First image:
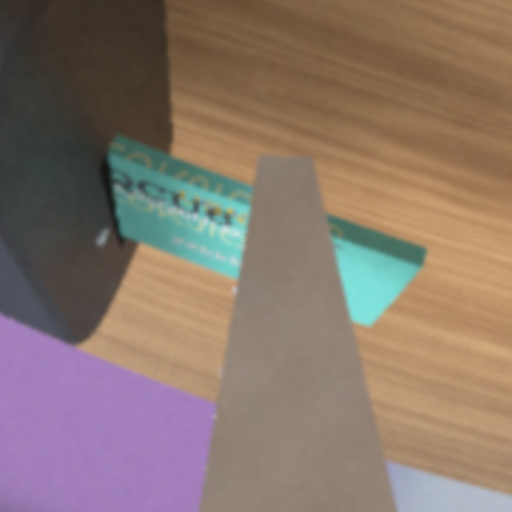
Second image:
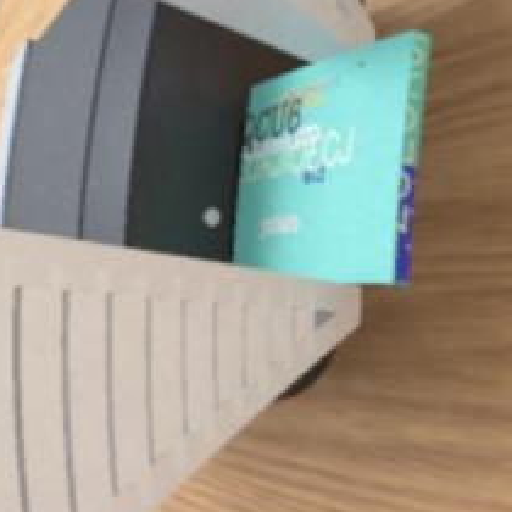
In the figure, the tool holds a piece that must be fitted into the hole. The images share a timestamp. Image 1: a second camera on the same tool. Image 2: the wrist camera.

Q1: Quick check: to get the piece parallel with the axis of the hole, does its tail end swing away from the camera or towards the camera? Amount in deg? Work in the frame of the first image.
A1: 2.2° towards

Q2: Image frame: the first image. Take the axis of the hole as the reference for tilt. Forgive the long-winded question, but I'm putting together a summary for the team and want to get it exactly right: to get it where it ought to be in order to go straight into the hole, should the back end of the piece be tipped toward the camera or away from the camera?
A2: Toward

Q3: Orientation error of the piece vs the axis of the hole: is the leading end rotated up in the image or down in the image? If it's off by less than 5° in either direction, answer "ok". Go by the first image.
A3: ok

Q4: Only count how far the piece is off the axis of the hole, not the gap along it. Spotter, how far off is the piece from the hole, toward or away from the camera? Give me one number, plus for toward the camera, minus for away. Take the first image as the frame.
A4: +4.4 mm
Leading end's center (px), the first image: [117, 189]
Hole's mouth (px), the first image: [117, 201]
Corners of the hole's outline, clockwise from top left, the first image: [112, 142], [130, 227], [121, 248], [100, 167]
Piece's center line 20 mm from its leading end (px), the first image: [291, 255]
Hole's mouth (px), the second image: [243, 221]
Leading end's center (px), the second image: [246, 183]
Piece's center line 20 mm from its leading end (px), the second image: [336, 166]
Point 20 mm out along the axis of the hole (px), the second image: [332, 202]
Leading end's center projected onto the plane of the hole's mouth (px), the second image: [244, 184]
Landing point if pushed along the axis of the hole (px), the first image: [112, 187]

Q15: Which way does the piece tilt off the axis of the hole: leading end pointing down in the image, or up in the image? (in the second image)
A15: Up

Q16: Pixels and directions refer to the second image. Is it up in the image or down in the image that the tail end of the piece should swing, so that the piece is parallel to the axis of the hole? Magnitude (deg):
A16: 2.2° up
